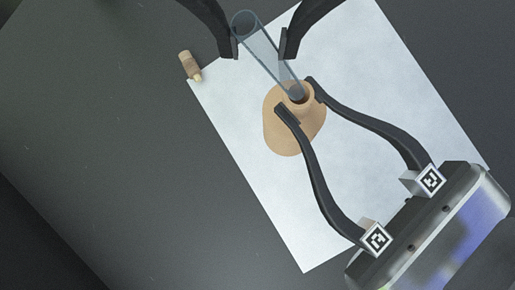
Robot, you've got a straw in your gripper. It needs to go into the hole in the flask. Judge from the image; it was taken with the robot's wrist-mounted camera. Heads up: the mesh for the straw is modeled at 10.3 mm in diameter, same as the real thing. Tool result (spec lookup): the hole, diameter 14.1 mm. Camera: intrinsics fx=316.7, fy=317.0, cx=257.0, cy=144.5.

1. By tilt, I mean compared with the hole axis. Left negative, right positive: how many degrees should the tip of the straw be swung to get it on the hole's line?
-16.8°
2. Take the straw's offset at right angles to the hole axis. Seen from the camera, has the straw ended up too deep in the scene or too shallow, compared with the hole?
Too shallow
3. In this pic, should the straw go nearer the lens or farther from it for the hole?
Farther
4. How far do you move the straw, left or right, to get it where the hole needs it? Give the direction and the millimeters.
1.7 mm right
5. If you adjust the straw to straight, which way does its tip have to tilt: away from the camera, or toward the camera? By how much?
Toward the camera, 7.4 degrees
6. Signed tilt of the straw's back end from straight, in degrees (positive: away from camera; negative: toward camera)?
-7.4°
